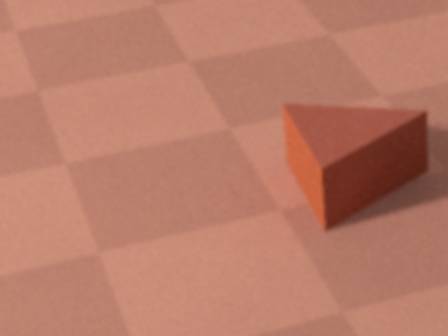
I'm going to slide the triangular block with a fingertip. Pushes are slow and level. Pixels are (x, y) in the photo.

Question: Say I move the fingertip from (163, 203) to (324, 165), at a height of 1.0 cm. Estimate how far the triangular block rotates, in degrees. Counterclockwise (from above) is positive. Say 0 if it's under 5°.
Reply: 0
